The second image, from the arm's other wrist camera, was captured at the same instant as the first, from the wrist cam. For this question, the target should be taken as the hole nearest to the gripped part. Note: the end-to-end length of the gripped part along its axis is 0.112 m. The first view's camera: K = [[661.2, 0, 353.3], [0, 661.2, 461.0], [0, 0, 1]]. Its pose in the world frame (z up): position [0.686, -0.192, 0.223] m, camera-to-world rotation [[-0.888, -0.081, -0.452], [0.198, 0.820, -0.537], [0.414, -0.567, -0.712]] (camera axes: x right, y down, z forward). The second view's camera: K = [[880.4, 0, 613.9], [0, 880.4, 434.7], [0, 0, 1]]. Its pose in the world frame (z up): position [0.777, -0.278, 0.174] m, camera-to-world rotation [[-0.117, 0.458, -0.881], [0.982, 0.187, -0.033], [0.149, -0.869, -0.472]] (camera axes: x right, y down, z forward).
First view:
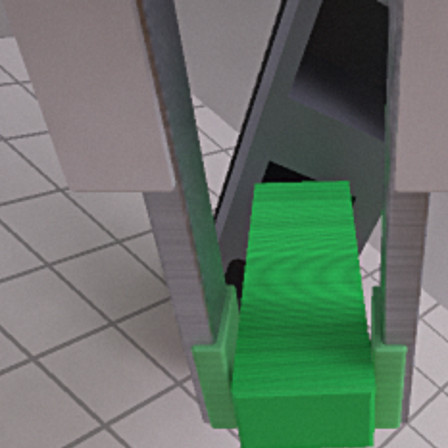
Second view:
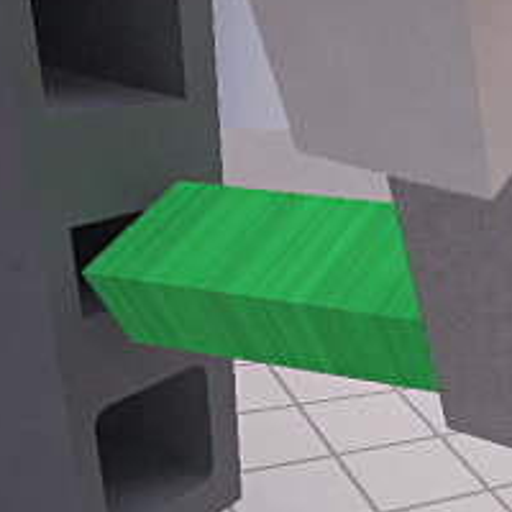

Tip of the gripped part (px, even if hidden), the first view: (303, 207)
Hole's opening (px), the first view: (303, 203)
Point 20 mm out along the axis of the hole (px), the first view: (300, 236)
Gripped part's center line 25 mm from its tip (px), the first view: (303, 242)
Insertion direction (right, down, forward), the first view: [0.00, -0.78, 0.62]
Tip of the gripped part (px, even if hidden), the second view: (150, 259)
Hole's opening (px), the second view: (138, 256)
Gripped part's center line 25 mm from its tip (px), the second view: (247, 272)
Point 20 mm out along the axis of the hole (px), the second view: (216, 278)
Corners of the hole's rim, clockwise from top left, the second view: (69, 227), (190, 198), (196, 279), (82, 319)
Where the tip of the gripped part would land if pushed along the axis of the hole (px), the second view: (139, 256)
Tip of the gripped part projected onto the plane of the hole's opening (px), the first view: (303, 203)

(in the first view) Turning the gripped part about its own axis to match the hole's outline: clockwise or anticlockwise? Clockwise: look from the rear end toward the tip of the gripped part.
Clockwise

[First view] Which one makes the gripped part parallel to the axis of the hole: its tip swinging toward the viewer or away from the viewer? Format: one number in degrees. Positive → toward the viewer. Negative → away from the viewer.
7.1

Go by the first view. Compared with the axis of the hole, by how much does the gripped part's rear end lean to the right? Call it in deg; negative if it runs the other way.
2.4

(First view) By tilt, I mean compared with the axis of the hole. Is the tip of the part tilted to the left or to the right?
The tip is tilted to the left.

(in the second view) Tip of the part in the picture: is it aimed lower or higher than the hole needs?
lower

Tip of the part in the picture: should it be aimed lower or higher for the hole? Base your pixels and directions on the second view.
higher
